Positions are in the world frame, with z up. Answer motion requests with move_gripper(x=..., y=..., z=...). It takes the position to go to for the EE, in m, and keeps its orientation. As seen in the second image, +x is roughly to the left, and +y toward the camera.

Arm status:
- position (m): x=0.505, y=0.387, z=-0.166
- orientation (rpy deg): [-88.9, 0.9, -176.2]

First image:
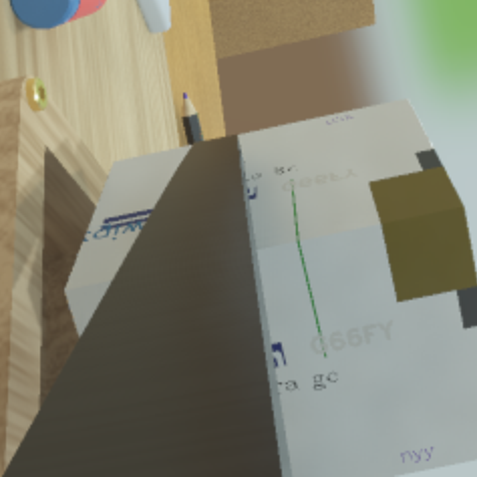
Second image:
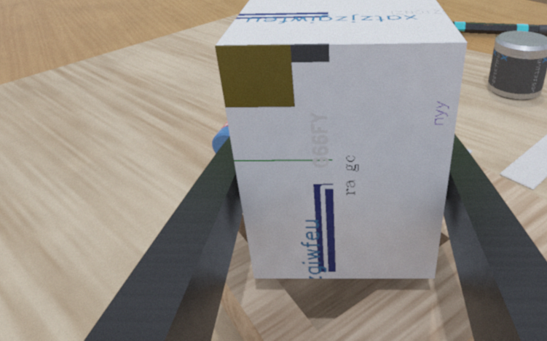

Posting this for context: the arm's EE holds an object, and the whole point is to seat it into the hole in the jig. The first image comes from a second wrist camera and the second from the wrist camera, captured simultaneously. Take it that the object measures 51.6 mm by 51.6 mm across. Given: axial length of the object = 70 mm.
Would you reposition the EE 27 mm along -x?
move_gripper(x=0.478, y=0.387, z=-0.166)

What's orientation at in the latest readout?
[-88.9, 0.9, -176.2]

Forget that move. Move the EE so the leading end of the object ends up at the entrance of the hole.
move_gripper(x=0.508, y=0.386, z=-0.173)
